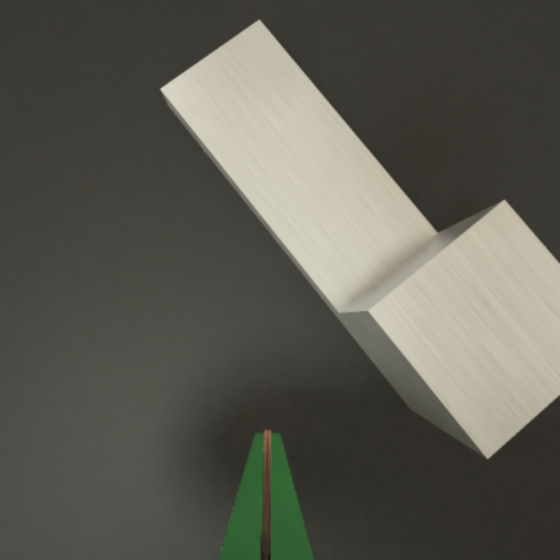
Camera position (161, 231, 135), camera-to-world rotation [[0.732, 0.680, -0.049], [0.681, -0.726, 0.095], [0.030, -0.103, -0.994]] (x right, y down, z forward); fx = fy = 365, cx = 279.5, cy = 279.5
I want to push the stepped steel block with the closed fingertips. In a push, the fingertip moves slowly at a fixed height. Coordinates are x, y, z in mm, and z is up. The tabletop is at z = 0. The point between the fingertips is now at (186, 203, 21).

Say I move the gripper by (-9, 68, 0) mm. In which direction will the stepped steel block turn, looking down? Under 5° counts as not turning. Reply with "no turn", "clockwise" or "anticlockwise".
no turn

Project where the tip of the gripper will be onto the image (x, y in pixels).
(394, 262)

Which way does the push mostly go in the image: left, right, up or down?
up

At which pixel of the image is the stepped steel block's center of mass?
(392, 264)

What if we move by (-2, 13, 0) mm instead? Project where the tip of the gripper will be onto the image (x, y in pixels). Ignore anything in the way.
(291, 409)

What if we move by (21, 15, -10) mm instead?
(344, 446)

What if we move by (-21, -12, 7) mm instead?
(182, 435)
